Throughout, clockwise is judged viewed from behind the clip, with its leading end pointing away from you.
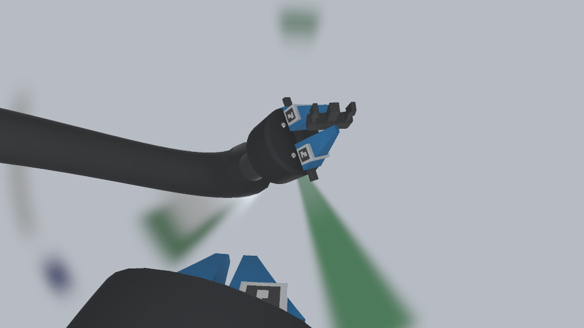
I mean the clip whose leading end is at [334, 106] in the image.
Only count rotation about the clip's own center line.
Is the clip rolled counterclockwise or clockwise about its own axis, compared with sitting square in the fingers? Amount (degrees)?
counterclockwise, 14°
